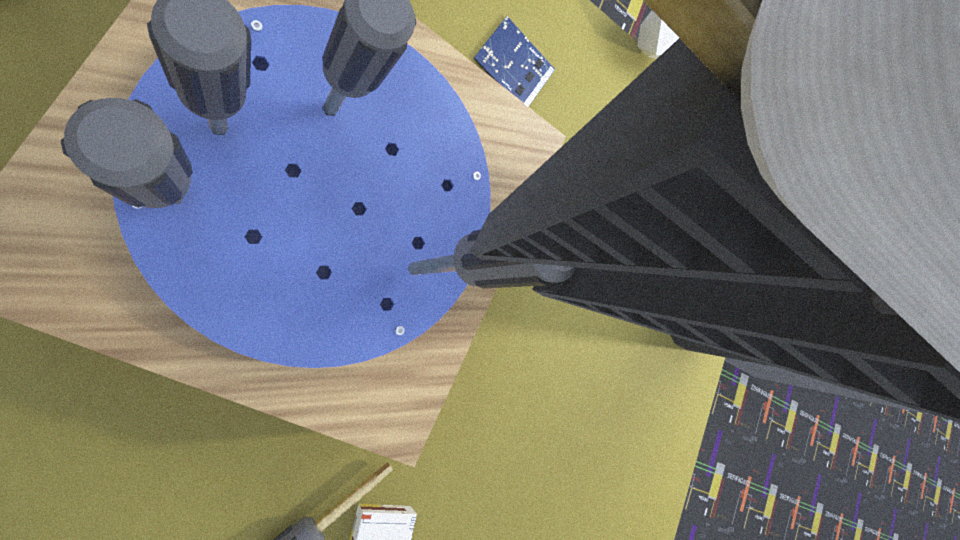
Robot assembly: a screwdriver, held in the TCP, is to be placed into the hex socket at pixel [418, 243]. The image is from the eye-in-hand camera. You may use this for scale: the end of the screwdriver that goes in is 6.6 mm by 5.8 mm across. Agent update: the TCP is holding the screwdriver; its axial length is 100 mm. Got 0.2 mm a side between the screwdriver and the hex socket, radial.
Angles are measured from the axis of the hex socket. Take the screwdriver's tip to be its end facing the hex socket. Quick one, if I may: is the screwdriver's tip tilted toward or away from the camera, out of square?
Toward
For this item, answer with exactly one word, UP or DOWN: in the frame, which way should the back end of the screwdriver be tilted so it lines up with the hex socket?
DOWN
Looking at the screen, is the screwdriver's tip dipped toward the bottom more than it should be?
Yes
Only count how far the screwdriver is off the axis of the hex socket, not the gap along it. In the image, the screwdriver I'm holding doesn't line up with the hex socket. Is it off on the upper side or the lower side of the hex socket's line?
lower
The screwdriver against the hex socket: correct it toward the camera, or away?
away
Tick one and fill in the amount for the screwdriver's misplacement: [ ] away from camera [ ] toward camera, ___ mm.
Toward camera, 6.6 mm
